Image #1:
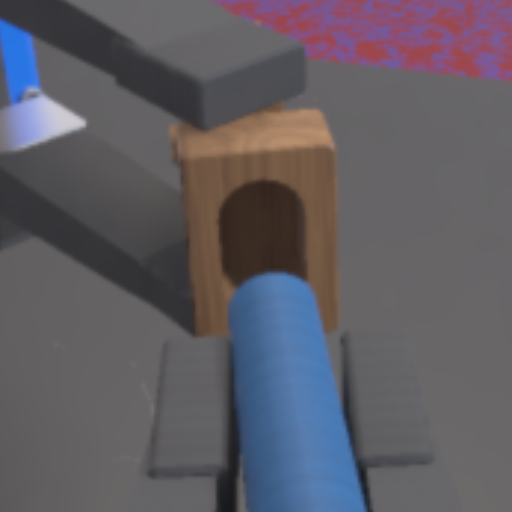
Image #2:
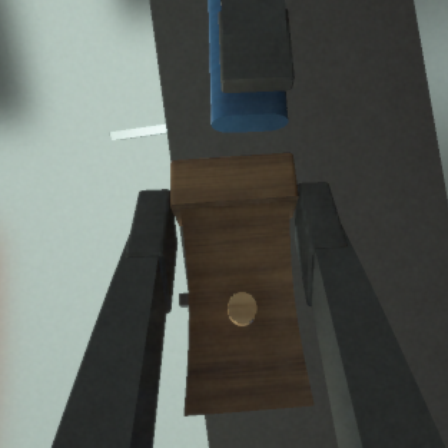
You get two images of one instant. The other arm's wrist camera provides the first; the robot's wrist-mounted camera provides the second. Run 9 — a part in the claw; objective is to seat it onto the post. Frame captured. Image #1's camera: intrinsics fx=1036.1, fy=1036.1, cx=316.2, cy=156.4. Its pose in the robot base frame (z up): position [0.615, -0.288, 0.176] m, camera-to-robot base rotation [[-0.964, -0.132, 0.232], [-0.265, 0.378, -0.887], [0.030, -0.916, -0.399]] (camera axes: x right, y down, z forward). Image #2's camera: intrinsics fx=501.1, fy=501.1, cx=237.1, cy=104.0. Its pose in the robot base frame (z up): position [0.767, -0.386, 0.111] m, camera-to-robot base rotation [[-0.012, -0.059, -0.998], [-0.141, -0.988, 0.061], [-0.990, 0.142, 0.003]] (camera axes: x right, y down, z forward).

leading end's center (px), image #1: (263, 250)
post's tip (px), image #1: (273, 342)
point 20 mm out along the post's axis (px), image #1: (257, 246)
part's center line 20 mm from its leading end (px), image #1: (247, 173)
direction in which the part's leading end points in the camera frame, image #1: [0.15, 0.45, -0.88]
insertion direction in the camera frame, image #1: [0.14, 0.47, -0.87]
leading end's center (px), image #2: (232, 170)
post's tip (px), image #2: (249, 123)
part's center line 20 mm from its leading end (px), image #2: (238, 257)
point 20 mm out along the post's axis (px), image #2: (254, 203)
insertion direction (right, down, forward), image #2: [-0.05, -0.89, 0.45]
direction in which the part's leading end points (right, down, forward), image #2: [-0.07, -0.88, 0.47]
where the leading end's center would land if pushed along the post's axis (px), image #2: (230, 124)
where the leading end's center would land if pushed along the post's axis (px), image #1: (273, 307)

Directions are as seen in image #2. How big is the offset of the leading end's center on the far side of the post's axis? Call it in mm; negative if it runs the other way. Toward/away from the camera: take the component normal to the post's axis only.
0.1

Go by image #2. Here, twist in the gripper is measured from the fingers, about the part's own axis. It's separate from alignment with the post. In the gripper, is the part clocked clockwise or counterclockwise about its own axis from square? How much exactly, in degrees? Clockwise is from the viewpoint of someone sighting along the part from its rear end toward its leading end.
0 deg

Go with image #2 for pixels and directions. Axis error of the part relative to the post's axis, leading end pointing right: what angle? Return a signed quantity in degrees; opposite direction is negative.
-1

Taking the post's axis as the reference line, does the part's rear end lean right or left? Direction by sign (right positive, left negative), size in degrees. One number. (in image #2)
1

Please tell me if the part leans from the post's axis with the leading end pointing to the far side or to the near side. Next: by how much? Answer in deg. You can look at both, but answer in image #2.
1 deg to the far side

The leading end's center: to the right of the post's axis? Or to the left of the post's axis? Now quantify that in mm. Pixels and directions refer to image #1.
0.7 mm right
